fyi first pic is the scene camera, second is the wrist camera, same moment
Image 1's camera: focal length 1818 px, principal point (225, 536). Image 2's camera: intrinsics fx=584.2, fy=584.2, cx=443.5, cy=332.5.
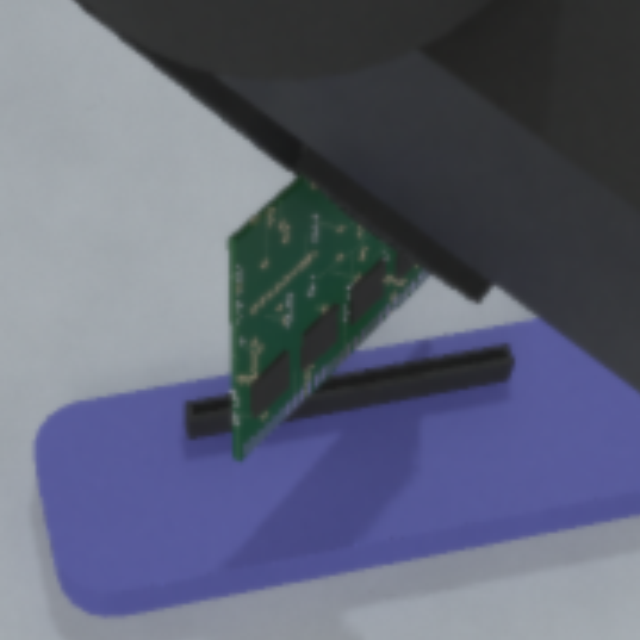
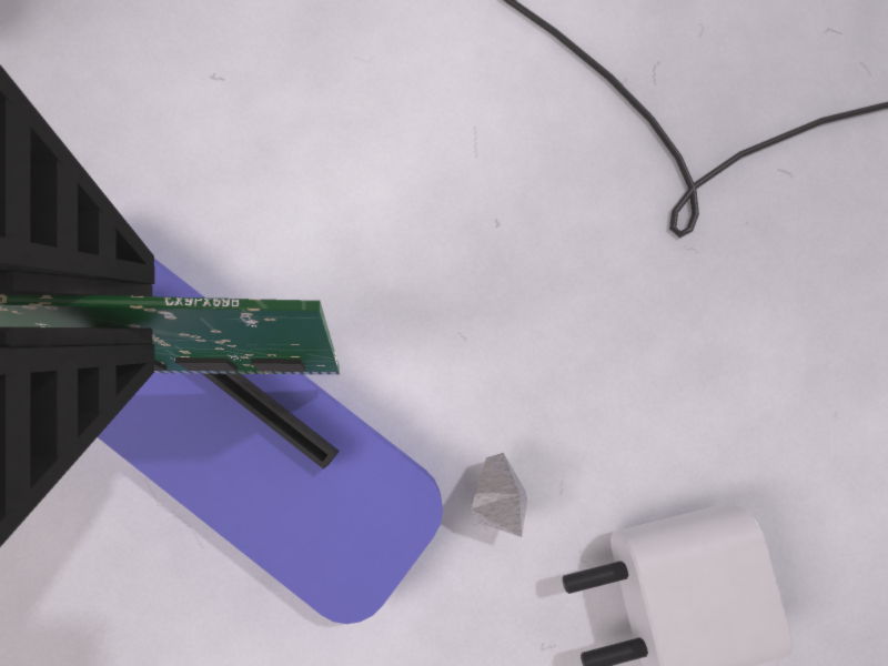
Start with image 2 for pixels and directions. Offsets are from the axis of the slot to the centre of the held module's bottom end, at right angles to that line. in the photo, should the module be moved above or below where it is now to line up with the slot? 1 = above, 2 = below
2
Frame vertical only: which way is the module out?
Toward the top
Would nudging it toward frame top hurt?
Yes
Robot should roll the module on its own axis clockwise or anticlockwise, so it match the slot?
clockwise
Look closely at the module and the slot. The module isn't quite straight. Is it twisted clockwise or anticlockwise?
anticlockwise
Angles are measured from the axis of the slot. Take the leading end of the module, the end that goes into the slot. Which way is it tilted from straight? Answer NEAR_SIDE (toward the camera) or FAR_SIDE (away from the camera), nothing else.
FAR_SIDE
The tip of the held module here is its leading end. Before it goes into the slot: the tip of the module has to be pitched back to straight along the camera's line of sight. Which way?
Toward the lens
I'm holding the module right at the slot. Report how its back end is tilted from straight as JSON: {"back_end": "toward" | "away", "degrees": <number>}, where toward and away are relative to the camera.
{"back_end": "toward", "degrees": 4}
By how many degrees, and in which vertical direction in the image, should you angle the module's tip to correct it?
8° up
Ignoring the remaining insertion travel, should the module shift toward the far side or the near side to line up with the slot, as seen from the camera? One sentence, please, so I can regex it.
It should shift toward the near side.
